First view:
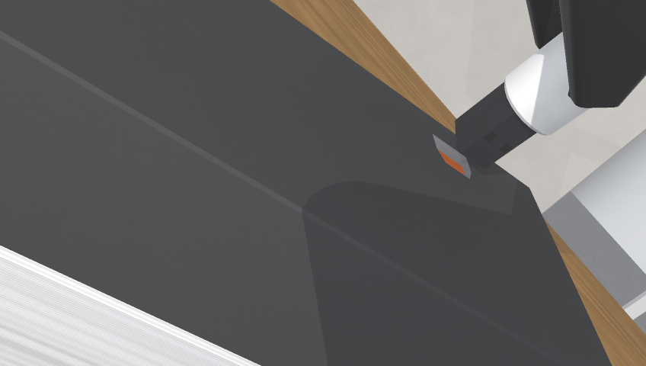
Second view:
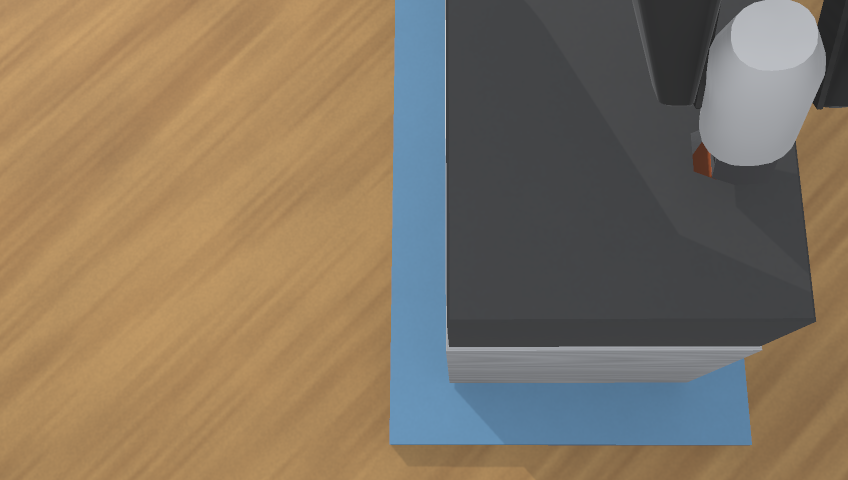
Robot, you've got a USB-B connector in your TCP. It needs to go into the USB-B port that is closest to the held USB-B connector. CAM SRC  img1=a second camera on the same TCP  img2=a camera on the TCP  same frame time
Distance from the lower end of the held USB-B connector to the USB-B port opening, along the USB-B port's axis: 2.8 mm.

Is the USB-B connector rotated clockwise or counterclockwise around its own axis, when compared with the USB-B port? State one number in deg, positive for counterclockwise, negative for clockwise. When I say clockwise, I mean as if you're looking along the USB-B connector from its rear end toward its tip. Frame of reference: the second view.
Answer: -1

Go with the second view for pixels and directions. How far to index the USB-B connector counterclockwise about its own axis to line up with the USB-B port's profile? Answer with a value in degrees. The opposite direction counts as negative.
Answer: 1

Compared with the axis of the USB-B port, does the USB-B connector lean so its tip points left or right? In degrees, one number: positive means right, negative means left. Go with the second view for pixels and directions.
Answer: 11

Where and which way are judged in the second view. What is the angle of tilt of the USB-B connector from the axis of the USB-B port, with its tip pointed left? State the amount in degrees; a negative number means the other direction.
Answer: -11

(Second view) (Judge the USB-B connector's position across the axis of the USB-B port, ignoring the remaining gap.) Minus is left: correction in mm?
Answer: -2 mm

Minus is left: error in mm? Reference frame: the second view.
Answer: 2 mm

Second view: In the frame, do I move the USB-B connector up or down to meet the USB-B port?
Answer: up

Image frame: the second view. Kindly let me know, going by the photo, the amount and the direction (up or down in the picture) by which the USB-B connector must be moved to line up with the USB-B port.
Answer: Up, 2 mm
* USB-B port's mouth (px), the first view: (453, 157)
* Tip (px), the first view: (471, 147)
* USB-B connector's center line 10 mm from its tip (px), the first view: (516, 113)
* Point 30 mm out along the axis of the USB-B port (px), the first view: (594, 25)
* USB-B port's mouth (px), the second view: (719, 152)
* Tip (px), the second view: (738, 157)
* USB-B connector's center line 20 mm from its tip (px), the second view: (755, 99)
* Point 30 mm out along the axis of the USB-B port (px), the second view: (796, 54)
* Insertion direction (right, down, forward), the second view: [0.04, 0.26, 0.96]
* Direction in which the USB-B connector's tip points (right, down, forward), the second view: [0.23, 0.25, 0.94]
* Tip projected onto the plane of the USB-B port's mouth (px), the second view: (732, 164)
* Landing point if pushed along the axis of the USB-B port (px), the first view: (459, 157)

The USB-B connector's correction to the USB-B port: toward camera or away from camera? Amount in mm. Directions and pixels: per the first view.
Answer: Toward camera, 2 mm.

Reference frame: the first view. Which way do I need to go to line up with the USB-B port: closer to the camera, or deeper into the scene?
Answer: Closer to the camera.

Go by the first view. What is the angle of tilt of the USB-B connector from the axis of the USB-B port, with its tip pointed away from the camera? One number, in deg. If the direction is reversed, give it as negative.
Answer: 9
